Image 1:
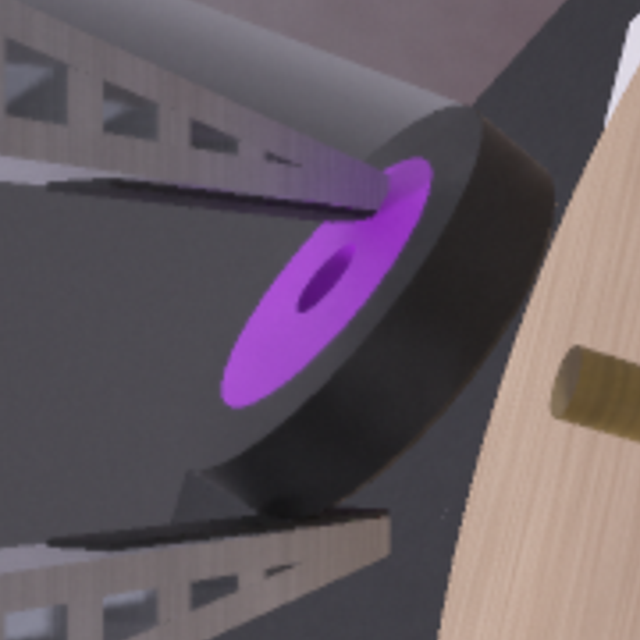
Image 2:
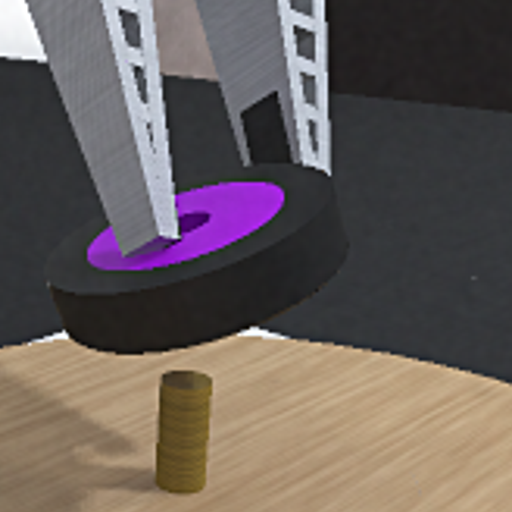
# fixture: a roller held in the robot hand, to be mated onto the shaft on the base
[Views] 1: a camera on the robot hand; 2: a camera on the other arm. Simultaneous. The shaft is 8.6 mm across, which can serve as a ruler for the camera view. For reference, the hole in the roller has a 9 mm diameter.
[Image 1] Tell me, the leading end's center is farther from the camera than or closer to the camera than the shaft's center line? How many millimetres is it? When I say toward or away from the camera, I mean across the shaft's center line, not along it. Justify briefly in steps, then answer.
Image 1: leading end at (407, 337), shaft at (565, 381)
Image 2: leading end at (202, 283), shaft at (186, 379)
Let g be the gap along the axis, d the offset away from image 1's camera, and s the offset downward in image 1
s ≈ 0.3 mm
In image 1 it looks 17.1 mm out along the axis: 0.96 g + 0.29 d = 17.1
In image 2 it looks 1.6 mm across the axis (right is positive): 0.62 d + 0.78 s = 1.6
Solving: g = 17.1 mm, d = 2.2 mm
Answer: Farther, 2.2 mm

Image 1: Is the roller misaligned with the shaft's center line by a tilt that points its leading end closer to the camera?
No

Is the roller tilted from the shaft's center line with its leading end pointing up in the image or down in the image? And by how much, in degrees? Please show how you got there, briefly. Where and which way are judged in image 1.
Leading end at (407, 337)
10 mm back along its center line: (330, 281)
If it were straight, that would be at (312, 308)
The difference has a component of 30.9 px up in the image
At about 9.7 px/mm, that's 30.9 / 9.7 = 3.2 mm
Its back end leans asin(3.2 / 10) = 19° that way, so its leading end points down in the image
Answer: Down, 19°
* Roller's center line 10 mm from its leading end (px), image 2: (183, 227)
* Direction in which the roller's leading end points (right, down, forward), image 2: [0.35, 0.88, 0.33]
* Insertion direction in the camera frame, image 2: [0.01, 0.94, 0.33]
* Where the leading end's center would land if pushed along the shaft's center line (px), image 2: (195, 383)
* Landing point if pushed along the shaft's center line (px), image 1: (559, 382)

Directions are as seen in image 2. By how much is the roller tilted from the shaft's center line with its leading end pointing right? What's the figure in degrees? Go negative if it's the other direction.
+20

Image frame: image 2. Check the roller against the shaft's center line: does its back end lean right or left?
Left

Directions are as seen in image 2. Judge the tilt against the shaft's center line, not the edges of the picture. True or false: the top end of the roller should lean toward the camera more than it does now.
False

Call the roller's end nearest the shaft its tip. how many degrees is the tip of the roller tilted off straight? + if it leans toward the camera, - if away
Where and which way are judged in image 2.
-6°
